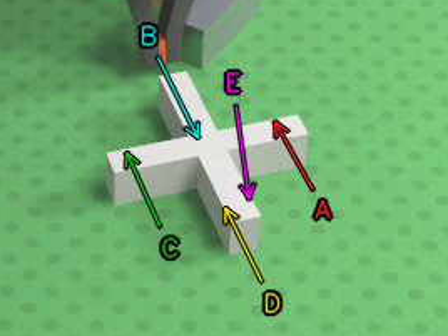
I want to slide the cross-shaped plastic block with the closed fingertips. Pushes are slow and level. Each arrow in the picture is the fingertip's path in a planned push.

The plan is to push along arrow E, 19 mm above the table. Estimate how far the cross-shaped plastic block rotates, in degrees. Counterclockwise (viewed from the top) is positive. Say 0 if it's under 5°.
-41

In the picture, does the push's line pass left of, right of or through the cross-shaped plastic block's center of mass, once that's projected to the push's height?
Right of it

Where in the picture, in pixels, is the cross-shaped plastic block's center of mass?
(206, 159)

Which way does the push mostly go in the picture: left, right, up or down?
down

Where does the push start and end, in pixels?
From (235, 105) to (249, 198)
